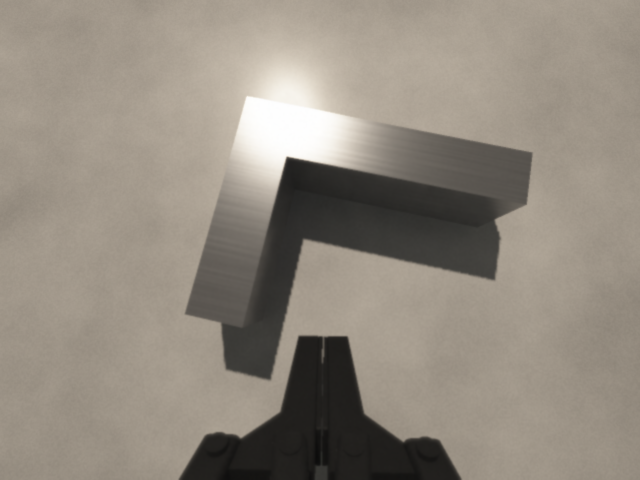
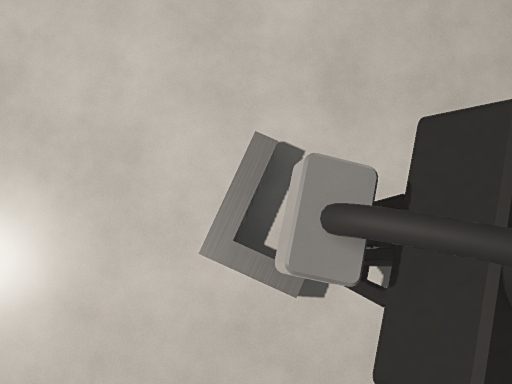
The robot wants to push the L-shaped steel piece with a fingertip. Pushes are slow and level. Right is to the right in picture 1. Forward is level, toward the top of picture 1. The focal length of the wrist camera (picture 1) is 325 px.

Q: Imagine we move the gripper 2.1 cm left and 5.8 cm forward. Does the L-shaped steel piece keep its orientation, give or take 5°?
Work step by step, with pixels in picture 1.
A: The push goes from [323, 351] to [266, 182].
In picture 1, it goes mostly up.
The center of mass is at [329, 194].
The push's line passes left of the center of mass.
Pushing up, left of the center of mass, turns it clockwise.
Answer: No
